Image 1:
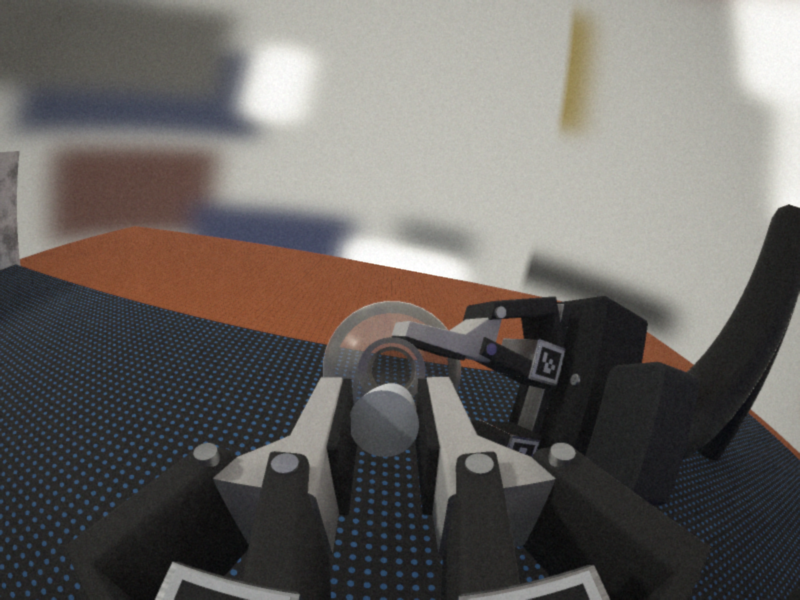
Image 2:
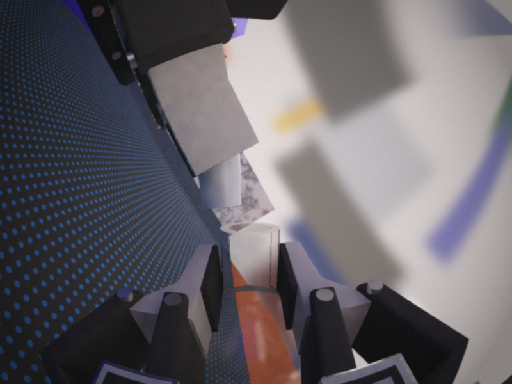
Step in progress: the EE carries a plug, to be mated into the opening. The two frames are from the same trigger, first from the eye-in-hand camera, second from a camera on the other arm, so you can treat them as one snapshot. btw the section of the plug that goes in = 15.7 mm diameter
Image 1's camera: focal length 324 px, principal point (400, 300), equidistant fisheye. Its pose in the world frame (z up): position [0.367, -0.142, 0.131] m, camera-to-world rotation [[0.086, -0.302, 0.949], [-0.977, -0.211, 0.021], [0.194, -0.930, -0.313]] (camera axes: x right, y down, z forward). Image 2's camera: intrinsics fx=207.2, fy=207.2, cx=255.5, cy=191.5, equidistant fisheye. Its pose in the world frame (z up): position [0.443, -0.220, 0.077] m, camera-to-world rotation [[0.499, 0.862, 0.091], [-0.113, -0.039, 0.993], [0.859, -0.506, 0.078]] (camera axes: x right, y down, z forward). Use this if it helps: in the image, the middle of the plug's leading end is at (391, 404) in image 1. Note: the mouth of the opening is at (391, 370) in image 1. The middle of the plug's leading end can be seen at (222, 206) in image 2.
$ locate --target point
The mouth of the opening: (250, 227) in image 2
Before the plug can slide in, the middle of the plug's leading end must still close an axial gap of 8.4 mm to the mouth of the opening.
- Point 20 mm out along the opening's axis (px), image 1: (391, 371)
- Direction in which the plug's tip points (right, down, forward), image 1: [0.05, 0.13, 0.99]
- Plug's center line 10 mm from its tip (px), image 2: (219, 179)
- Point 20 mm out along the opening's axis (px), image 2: (250, 175)
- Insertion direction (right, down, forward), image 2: [0.00, 1.00, 0.04]
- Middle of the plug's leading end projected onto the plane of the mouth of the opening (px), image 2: (222, 229)
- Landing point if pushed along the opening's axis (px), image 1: (391, 402)

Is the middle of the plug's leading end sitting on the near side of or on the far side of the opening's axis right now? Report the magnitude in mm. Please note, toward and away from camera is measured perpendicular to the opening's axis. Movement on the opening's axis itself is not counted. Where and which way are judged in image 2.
Near side, 2.4 mm

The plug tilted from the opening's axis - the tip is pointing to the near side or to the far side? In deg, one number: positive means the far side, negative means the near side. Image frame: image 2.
-3

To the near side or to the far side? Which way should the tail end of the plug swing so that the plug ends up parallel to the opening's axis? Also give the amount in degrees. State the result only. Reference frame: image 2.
Near side, 3 deg

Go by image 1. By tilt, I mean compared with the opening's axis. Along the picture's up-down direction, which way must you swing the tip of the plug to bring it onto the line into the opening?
Downward

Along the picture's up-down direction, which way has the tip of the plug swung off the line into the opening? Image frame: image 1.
Upward

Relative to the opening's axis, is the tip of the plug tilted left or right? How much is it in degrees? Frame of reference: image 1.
Right, 4 deg
